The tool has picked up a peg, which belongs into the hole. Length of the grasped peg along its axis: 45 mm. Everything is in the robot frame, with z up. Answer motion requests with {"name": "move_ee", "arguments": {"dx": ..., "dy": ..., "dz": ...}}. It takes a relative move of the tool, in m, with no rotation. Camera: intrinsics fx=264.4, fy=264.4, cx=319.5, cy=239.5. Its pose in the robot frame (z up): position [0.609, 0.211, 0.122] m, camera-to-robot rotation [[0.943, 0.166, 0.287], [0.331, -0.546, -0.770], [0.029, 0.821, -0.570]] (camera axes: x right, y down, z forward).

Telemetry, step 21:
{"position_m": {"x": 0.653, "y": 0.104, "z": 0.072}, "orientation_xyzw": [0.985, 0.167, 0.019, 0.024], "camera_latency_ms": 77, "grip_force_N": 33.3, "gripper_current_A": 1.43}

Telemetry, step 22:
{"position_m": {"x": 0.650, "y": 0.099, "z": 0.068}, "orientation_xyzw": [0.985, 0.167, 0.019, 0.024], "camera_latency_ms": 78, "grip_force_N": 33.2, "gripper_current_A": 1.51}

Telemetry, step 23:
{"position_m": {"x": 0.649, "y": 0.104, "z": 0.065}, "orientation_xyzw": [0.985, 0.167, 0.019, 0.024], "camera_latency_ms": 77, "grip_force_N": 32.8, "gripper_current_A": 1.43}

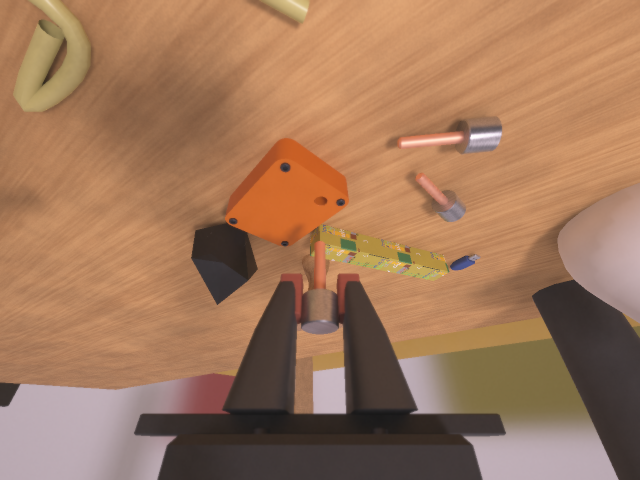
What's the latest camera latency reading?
77 ms
